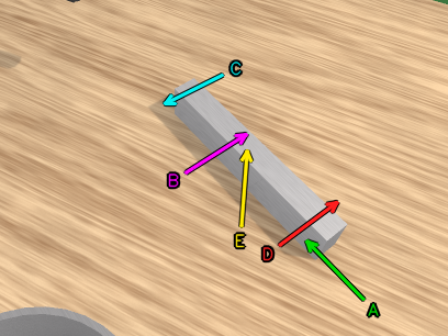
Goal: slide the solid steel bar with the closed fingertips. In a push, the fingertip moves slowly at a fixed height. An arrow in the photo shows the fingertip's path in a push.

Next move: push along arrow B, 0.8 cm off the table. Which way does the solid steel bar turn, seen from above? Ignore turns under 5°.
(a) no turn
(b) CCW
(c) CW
c
